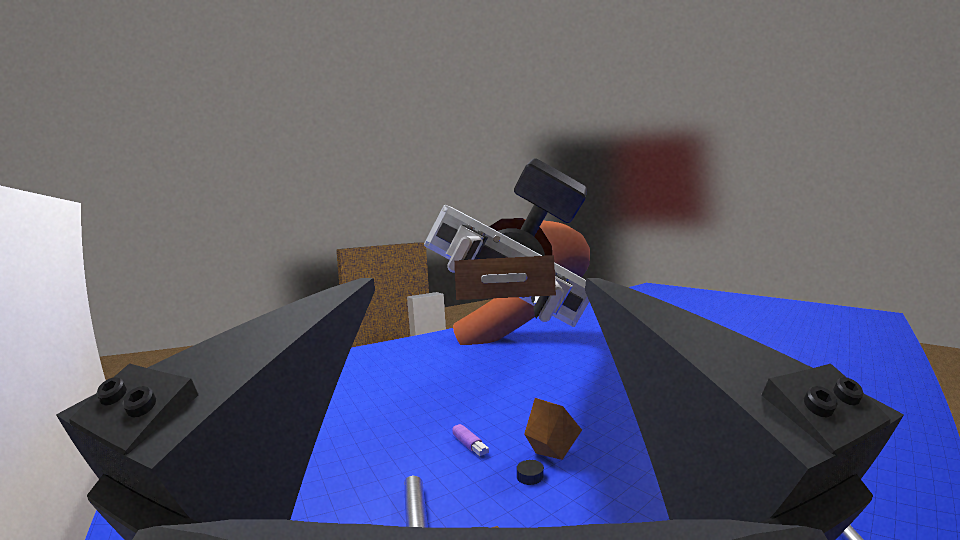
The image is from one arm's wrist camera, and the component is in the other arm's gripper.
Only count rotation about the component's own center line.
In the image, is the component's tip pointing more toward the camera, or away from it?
toward

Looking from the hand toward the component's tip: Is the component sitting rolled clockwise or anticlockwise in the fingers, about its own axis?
clockwise
